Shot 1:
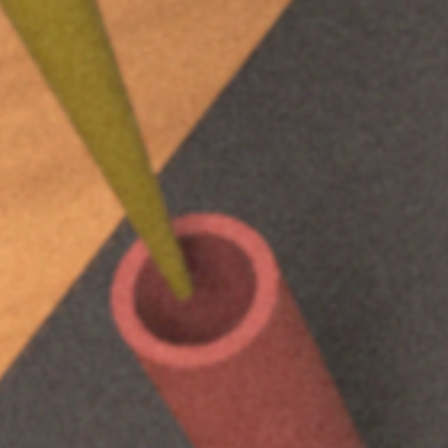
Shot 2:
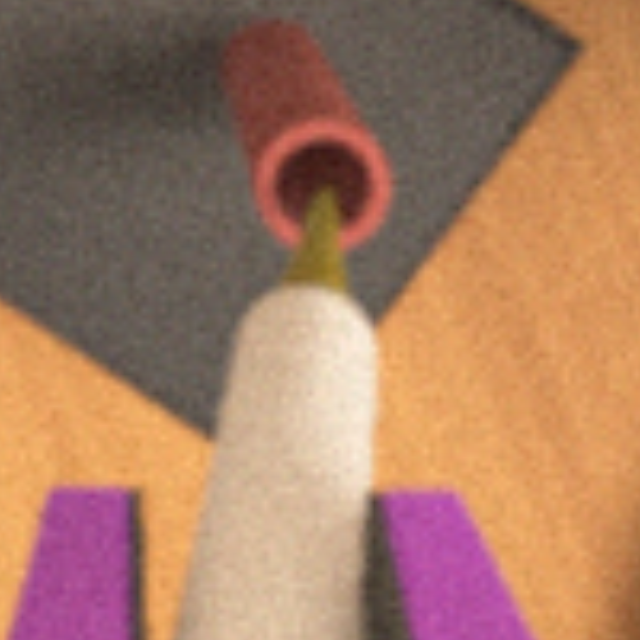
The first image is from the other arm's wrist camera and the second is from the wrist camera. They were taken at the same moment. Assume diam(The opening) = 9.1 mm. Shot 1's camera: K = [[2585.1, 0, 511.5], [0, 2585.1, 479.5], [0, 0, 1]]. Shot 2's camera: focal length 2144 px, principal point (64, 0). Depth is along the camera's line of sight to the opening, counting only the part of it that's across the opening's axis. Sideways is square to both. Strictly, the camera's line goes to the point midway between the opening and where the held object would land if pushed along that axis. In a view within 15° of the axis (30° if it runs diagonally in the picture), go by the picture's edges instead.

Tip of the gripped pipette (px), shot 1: (183, 290)
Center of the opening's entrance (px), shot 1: (194, 289)
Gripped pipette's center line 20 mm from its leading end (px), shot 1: (104, 119)
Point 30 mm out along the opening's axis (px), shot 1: (74, 72)
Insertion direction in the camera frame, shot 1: [0.13, 0.37, 0.92]
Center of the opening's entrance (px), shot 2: (322, 187)
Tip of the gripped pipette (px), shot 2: (324, 195)
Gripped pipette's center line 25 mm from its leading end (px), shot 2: (315, 276)
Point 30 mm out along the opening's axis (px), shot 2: (362, 279)
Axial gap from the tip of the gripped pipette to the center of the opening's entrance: 0.2 mm
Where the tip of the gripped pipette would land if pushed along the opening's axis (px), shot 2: (324, 195)
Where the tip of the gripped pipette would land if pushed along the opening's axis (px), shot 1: (184, 292)

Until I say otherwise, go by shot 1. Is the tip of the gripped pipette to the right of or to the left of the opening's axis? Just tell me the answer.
Left

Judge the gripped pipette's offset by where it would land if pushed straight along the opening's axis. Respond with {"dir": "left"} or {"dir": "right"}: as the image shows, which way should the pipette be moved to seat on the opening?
{"dir": "right"}

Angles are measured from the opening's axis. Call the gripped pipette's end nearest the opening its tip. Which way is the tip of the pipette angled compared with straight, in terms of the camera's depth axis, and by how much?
Toward the camera, 7°

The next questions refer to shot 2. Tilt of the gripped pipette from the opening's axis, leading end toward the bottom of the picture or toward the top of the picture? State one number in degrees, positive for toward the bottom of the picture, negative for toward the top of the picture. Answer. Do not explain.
-1

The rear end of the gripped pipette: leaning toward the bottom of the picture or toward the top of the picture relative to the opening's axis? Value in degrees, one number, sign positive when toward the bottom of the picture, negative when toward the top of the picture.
1

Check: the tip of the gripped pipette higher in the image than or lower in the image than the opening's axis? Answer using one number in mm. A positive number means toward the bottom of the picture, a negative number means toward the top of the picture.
0.7

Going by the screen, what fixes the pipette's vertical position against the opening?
Bring it higher
